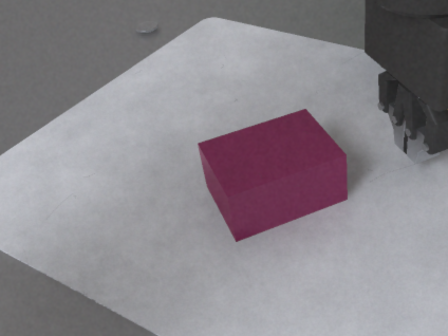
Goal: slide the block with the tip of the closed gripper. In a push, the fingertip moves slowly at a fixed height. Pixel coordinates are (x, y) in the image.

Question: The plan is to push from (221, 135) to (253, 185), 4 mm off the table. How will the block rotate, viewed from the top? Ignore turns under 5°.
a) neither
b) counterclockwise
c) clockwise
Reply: b
